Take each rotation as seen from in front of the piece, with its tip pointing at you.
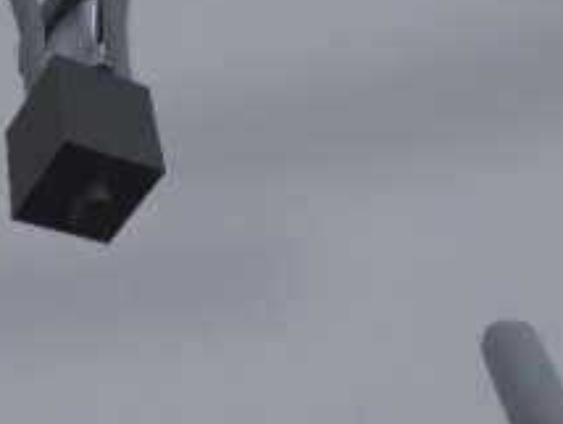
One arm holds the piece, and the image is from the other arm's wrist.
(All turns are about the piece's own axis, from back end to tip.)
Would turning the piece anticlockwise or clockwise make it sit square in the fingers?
anticlockwise

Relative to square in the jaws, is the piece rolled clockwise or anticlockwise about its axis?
clockwise
